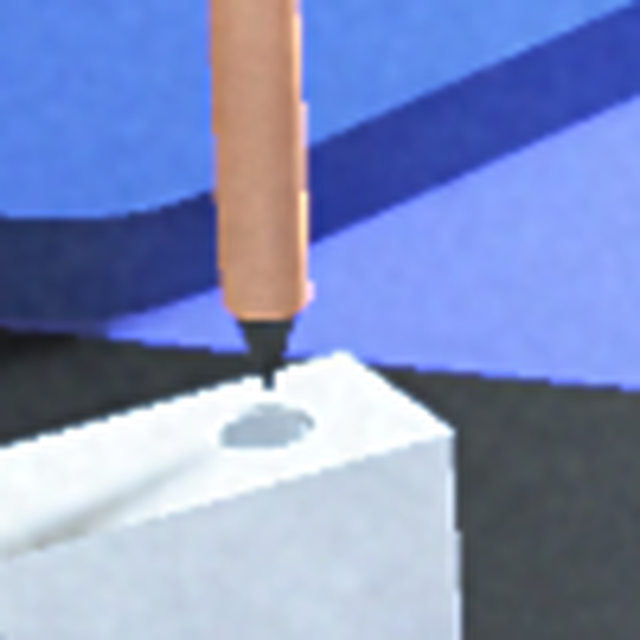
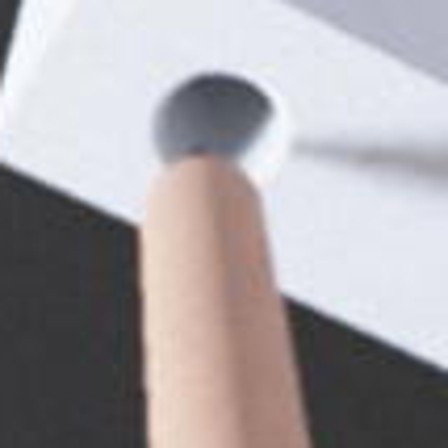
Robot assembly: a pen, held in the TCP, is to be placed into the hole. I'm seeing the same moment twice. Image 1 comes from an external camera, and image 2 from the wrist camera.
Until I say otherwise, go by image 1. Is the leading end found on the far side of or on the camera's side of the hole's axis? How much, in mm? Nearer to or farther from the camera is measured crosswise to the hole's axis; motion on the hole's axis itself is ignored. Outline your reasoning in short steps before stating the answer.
Image 1: leading end at (268, 392), hole at (261, 427)
Image 2: leading end at (197, 150), hole at (220, 130)
Let g be the gap along the axis, d the offset away from image 1's camera, and s the offset to the right in image 1
s ≈ 1.1 mm
In image 1 it looks 3.9 mm out along the axis: 0.9 g + 0.43 d = 3.9
In image 2 it looks -2.0 mm across the axis (right is positive): -0.8 d - 0.6 s = -2.0
Solving: g = 3.5 mm, d = 1.7 mm
Answer: Far side, 1.7 mm

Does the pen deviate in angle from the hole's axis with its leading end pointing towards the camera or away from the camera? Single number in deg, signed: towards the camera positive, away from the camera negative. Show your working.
If it were straight, the pen would be seen about 65° from end-on
It's seen about 59° from end-on
Its tail end leans 65 - 59 = 6° towards the camera, so its leading end points away from the camera
Answer: -6
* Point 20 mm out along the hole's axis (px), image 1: (249, 263)
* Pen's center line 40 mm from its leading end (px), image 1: (255, 73)
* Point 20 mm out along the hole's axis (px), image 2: (216, 252)
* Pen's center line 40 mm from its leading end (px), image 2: (224, 396)
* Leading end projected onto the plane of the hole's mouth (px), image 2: (198, 131)
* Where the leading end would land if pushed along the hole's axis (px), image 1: (270, 420)
